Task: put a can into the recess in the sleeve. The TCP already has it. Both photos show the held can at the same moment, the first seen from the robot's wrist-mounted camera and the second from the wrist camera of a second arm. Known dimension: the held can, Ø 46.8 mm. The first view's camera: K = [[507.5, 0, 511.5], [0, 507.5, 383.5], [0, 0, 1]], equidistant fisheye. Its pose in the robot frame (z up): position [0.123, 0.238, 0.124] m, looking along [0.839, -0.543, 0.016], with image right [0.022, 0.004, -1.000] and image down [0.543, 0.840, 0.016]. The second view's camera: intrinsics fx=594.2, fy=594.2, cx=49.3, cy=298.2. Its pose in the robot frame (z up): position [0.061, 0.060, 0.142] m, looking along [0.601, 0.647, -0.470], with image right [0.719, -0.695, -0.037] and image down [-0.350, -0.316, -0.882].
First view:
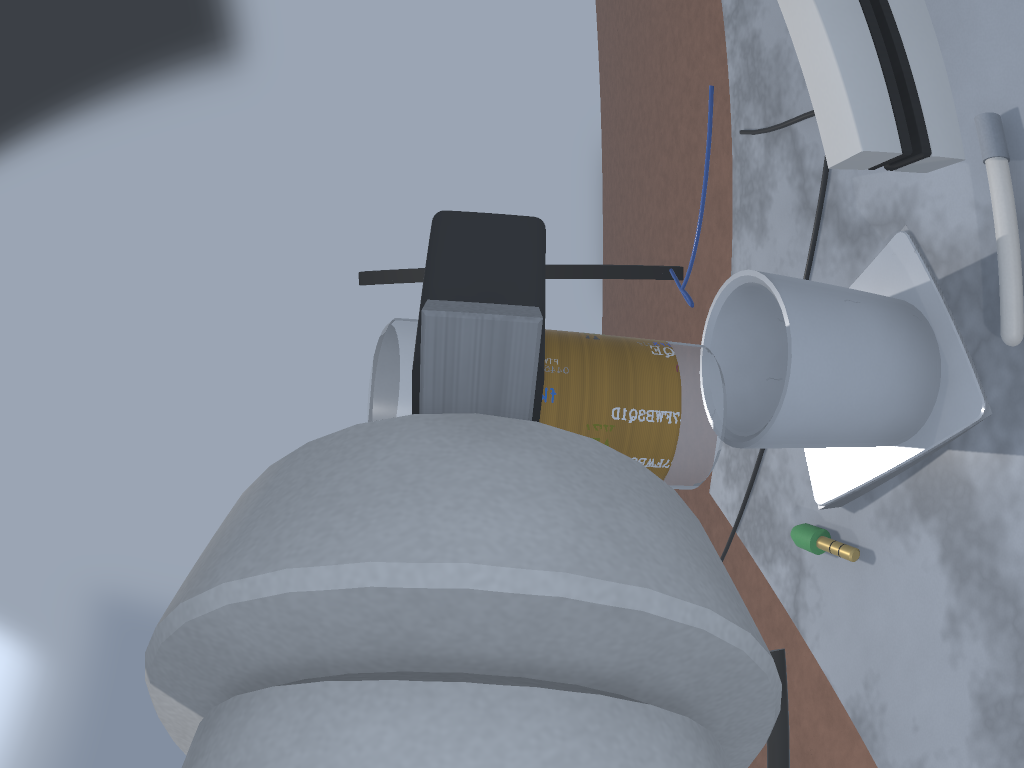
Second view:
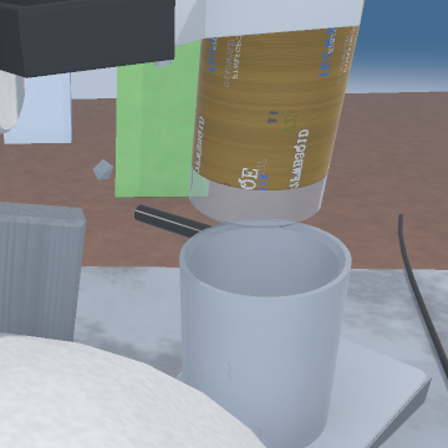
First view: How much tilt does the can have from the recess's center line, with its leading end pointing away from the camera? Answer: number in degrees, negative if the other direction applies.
-4.6
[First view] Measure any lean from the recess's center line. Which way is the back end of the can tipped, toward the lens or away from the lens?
Away from the lens
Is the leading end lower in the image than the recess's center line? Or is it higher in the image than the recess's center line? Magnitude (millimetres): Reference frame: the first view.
19.6 mm lower
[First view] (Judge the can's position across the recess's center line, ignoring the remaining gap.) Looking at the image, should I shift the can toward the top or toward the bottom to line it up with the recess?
Shift it toward the top of the image.
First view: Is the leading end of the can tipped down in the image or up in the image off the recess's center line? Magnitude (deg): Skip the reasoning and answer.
1.8° down
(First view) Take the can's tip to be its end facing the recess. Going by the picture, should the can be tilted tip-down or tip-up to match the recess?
tip-up
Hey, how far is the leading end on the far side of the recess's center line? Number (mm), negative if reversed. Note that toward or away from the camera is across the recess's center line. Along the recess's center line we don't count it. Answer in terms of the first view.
+5.7
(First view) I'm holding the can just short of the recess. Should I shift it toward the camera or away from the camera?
I should shift it toward the camera.
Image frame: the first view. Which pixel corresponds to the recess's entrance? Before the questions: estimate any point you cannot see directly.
(739,358)
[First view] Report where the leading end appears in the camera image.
(698,417)
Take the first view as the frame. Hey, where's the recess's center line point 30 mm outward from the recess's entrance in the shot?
(655,352)
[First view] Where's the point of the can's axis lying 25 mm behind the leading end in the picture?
(625,412)
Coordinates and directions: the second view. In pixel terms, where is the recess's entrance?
(261,254)
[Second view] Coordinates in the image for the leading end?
(252,202)
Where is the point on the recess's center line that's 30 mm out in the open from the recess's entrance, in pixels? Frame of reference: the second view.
(266,175)
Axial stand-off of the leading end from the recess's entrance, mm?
11.1 mm
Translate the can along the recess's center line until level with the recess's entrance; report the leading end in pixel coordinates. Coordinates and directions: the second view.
(251,228)
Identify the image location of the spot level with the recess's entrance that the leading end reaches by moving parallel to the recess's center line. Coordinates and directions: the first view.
(727,418)
